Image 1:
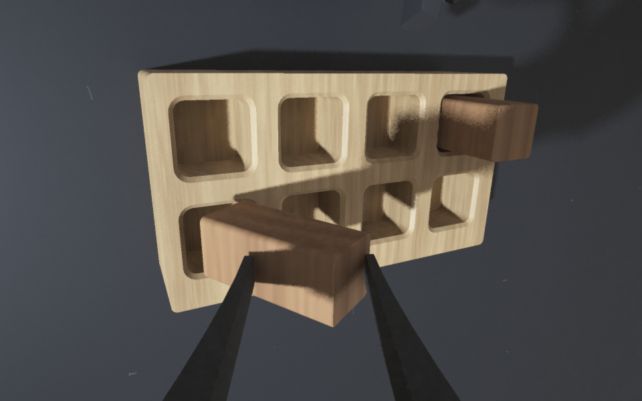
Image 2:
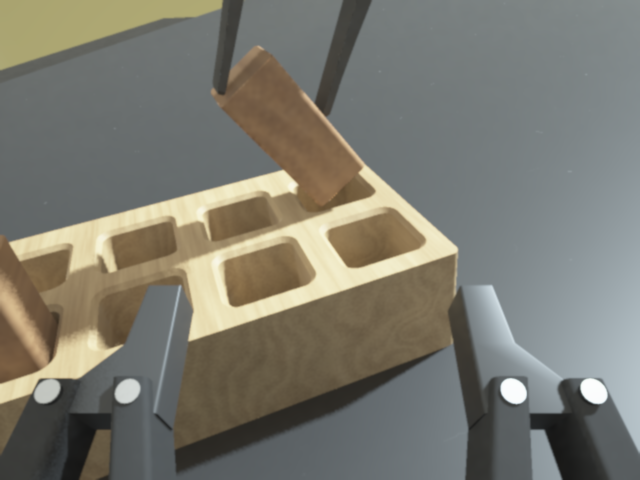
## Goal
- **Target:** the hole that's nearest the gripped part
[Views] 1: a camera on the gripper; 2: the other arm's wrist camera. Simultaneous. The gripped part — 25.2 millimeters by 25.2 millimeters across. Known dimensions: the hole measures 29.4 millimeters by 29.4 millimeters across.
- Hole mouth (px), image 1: (222, 239)
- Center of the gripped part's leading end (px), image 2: (332, 176)
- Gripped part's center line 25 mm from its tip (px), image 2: (296, 136)
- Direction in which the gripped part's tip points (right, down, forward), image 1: [-0.85, -0.20, 0.50]
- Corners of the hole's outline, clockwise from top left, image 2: (290, 183), (348, 167), (374, 193), (310, 212)
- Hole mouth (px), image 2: (330, 188)
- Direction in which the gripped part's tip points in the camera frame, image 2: [0.60, 0.56, 0.58]
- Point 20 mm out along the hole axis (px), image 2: (325, 146)
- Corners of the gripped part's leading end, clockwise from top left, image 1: (199, 218), (244, 200), (246, 253), (204, 276)

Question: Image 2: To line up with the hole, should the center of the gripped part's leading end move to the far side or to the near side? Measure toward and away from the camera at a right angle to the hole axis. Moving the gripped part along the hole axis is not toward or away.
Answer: Far side
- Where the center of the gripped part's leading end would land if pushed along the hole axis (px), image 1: (220, 230)
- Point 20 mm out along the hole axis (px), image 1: (234, 258)
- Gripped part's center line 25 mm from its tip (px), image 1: (274, 253)
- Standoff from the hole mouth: 7.8 mm

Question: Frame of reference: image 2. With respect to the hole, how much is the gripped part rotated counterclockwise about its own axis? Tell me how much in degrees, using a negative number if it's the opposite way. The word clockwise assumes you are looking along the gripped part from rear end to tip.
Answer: 1

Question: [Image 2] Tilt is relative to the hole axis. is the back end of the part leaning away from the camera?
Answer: no

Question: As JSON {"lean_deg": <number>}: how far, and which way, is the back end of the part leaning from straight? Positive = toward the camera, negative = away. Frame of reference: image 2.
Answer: {"lean_deg": 10}
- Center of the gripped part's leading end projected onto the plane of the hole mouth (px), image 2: (334, 192)
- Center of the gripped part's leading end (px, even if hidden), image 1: (225, 237)

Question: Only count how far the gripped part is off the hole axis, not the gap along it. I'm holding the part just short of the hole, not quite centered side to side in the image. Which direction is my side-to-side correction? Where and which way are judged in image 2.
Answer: Leftward.

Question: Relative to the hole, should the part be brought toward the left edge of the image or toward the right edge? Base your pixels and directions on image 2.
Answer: It should be brought toward the left edge.
